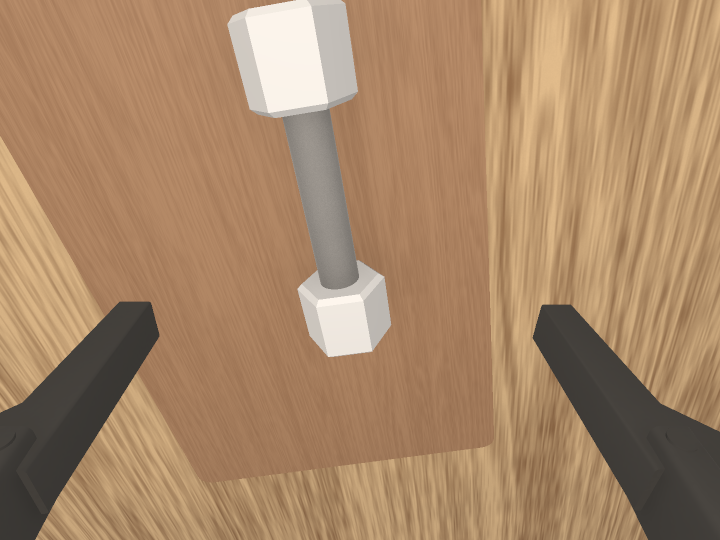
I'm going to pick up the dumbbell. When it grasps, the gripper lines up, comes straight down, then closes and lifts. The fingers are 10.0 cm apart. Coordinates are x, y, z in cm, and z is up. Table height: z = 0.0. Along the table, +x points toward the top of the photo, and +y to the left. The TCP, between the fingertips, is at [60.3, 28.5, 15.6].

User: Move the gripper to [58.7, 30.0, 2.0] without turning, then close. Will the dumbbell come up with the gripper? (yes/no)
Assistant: yes
